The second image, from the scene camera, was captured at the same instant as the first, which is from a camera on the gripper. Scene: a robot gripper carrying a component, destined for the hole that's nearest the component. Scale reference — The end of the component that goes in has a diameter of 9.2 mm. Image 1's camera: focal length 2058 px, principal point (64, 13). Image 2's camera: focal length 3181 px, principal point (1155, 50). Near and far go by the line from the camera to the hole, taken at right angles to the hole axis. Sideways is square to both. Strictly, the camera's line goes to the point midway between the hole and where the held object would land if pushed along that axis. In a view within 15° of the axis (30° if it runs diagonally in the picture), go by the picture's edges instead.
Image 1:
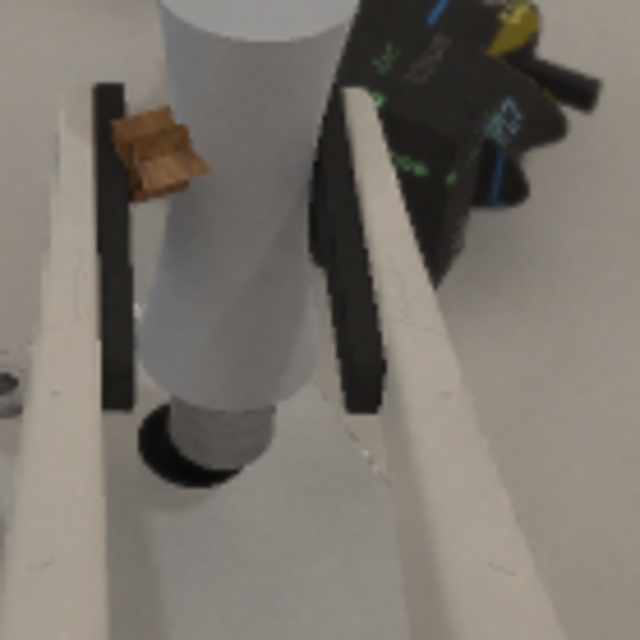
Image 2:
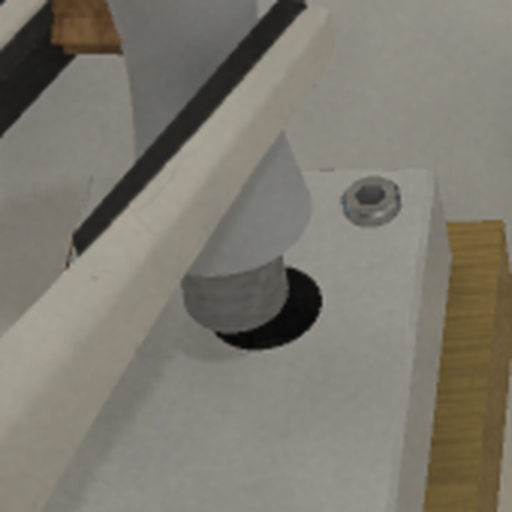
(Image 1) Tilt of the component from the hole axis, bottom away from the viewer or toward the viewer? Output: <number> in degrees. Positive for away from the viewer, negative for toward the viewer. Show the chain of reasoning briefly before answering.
Bottom at (220, 432)
30 mm back along its center line: (242, 167)
If it were straight, that would be at (244, 184)
The difference has a component of 18.1 px away from the viewer
At about 8.68 px/mm, that's 18.1 / 8.68 = 2.1 mm
Its tail end leans asin(2.1 / 30) = 4° that way, so its bottom points toward the viewer
=> -4
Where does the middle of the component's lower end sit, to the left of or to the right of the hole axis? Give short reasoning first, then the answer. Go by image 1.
Bottom at (220, 432), hole at (193, 442)
Gap along the axis ≈ 7.7 mm
Pushed straight in, it lands at (215, 487)
Its miss has a component of 25.2 px to the right
Scale that way ≈ 11.01 px/mm
Offset = 25.2 / 11.01 = 2.3 mm
=> Right
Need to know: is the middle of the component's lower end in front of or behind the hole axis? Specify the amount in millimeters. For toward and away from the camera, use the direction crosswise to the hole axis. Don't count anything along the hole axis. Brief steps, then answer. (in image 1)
Image 1: bottom at (220, 432), hole at (193, 442)
Image 2: bottom at (236, 297), hole at (265, 307)
Let g be the gap along the axis, d the offset away from image 1's camera, and s the offset to the right in image 1
s ≈ 2.3 mm
In image 1 it looks 1.1 mm out along the axis: 0.64 g + 0.77 d - 0.01 s = 1.1
In image 2 it looks -2.2 mm across the axis (right is positive): 0.76 d + 0.65 s = -2.2
Solving: g = 7.6 mm, d = -4.9 mm
=> 4.9 mm in front
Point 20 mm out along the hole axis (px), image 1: (206, 292)
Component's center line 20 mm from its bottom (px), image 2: (208, 136)
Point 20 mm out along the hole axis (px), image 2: (230, 162)
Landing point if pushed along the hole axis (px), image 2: (250, 351)
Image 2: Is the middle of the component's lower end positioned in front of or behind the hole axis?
In front
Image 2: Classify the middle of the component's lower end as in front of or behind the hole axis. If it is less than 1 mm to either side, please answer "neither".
In front
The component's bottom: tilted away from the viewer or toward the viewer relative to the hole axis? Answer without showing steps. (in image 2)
Toward
